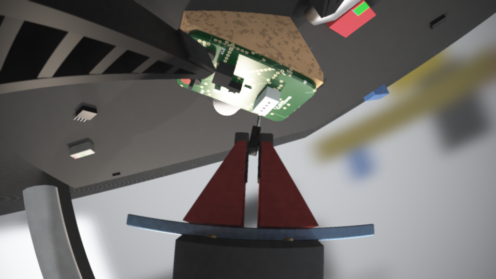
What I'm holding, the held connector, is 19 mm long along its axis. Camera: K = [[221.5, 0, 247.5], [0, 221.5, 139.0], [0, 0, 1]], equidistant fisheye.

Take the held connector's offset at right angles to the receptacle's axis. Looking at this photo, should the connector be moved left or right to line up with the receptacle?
It should be moved right.
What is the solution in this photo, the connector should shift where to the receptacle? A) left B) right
B
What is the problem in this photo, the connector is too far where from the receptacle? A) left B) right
A
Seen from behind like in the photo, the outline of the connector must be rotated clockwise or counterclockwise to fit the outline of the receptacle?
clockwise
